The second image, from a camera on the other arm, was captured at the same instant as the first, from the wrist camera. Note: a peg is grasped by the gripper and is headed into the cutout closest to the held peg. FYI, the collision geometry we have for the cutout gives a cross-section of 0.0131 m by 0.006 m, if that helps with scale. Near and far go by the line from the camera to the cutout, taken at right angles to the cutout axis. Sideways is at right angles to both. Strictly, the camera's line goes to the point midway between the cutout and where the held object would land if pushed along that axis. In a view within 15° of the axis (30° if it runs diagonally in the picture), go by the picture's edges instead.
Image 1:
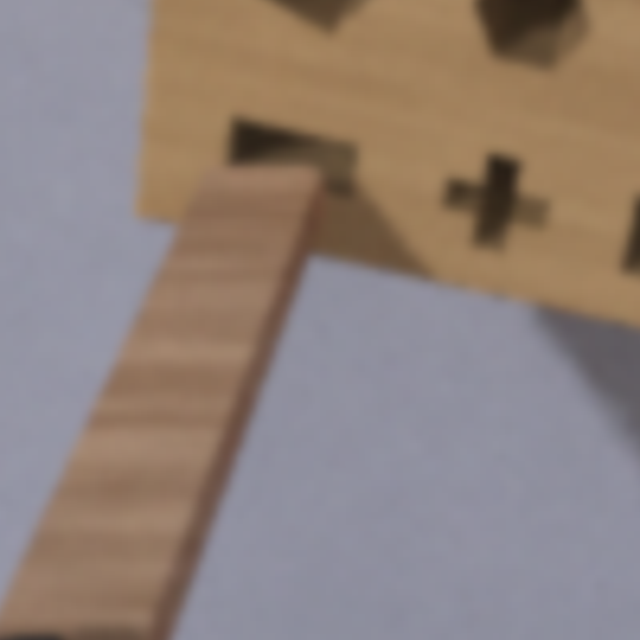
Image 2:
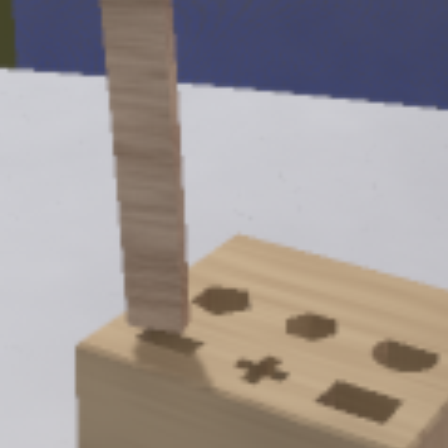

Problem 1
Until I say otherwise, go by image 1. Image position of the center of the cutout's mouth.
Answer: [292, 157]

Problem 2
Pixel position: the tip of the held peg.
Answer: [268, 184]

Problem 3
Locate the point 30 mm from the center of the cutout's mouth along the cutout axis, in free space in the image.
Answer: [225, 294]

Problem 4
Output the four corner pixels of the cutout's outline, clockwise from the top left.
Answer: [230, 115], [360, 145], [352, 198], [225, 169]

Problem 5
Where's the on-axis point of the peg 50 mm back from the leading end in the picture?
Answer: [139, 497]

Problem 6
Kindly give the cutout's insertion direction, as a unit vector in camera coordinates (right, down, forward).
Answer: [0.02, -0.56, 0.83]

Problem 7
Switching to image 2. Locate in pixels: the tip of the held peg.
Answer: [158, 325]

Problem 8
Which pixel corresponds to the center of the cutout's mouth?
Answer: [169, 340]

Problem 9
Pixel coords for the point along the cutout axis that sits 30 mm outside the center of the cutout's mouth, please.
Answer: [169, 199]

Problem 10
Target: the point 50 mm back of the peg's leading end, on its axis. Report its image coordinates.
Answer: [142, 88]

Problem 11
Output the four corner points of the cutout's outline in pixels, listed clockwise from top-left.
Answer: [134, 337], [150, 325], [205, 342], [189, 355]

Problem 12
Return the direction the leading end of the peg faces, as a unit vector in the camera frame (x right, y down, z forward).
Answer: [0.13, 0.85, 0.50]

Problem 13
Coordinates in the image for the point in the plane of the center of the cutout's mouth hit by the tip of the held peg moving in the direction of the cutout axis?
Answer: [158, 341]

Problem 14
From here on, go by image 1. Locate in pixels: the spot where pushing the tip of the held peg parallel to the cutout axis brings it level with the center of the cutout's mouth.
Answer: [276, 169]

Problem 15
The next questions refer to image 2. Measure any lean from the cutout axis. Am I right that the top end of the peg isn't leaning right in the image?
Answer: Yes

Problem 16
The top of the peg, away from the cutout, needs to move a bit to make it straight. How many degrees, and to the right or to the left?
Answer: 3° to the right

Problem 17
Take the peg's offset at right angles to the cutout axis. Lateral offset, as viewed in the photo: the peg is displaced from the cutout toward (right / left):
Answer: Left

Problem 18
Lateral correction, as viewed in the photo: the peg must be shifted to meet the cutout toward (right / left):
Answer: Right

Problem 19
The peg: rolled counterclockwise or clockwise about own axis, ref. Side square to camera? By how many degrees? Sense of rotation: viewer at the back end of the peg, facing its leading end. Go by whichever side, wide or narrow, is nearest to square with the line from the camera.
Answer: Can't tell exactly from this view: probably between 41° clockwise and 10° clockwise. A closer look or another angle would help.

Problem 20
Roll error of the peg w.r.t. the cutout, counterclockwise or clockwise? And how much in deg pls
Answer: Counterclockwise, 13°

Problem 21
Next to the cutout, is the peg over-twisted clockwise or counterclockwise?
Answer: counterclockwise

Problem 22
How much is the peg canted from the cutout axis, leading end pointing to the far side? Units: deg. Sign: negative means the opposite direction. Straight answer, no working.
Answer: 5

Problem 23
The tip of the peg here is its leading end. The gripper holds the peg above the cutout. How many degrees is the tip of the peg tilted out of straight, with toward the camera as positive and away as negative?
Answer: -5°
